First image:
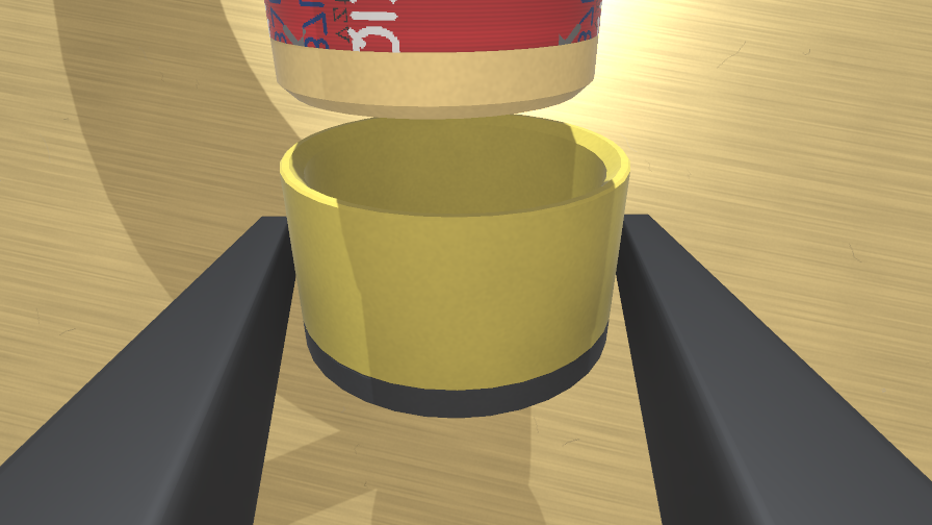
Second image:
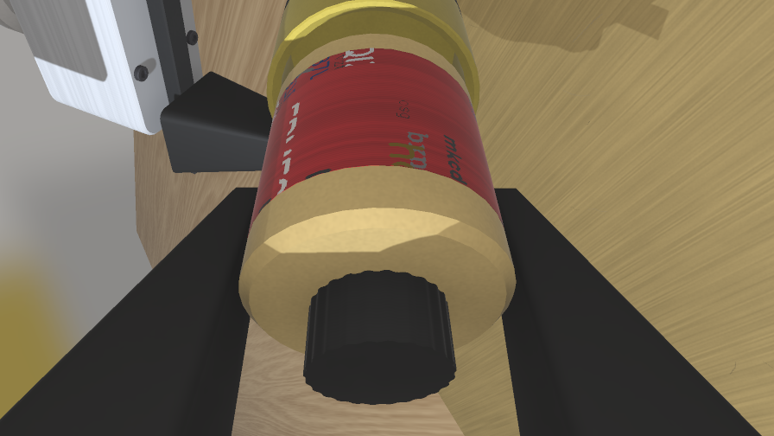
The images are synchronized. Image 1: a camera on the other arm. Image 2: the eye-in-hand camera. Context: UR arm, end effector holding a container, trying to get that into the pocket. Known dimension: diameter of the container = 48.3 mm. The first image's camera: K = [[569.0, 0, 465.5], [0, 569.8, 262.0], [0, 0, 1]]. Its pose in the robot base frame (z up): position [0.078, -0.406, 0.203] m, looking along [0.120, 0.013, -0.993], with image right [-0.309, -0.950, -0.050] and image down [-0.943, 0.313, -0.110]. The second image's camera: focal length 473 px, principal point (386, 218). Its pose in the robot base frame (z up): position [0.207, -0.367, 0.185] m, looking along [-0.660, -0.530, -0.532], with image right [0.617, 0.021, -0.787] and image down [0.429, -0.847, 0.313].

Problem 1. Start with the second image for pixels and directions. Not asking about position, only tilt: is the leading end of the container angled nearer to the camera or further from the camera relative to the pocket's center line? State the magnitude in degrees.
Further, 0.2 deg
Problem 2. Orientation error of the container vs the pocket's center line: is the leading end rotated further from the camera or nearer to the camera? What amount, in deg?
Further, 0.2 deg
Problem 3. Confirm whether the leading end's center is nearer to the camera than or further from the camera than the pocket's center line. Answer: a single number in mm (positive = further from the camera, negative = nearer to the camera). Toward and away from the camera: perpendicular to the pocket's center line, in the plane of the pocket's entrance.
-2.8
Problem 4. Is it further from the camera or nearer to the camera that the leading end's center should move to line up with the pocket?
Further
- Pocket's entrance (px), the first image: (455, 150)
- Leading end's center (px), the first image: (437, 84)
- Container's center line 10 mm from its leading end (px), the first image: (435, 15)
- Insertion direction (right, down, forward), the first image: [0.00, 0.88, 0.47]
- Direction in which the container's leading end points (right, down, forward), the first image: [0.00, 0.88, 0.47]
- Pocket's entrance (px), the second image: (374, 105)
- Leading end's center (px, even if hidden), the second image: (374, 121)
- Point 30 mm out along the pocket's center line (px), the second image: (375, 183)
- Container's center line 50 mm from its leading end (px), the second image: (378, 291)
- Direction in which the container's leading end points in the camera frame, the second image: [-0.03, -0.75, 0.66]
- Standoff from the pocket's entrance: 10.7 mm
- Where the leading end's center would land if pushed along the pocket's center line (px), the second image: (374, 96)
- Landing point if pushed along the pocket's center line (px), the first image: (439, 150)
